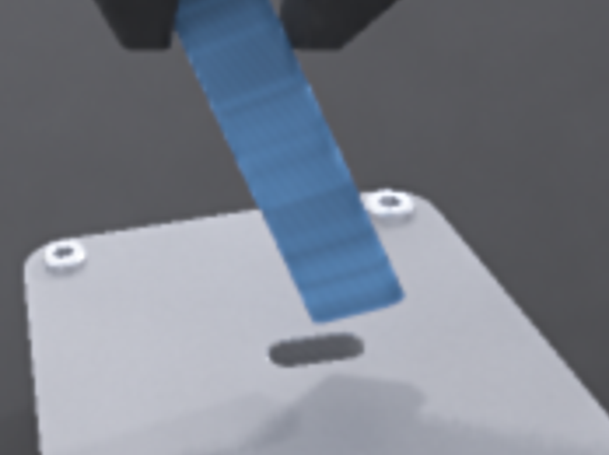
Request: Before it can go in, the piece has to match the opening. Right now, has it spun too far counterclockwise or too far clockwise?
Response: clockwise
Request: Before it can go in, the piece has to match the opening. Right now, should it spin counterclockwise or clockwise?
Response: counterclockwise
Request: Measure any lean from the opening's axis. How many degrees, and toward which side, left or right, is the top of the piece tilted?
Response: 20 degrees, left
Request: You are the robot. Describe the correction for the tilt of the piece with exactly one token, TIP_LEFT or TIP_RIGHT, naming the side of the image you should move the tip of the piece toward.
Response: TIP_LEFT
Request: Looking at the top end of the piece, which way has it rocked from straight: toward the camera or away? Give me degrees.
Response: Away from the camera, 10°
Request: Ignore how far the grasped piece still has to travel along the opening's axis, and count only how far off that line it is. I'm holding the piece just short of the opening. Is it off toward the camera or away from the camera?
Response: It's off toward the camera.
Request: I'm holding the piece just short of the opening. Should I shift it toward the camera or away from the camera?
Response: I should shift it away from the camera.
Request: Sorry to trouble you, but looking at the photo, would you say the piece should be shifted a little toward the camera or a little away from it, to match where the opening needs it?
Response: away
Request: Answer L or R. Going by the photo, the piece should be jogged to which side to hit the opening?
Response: L
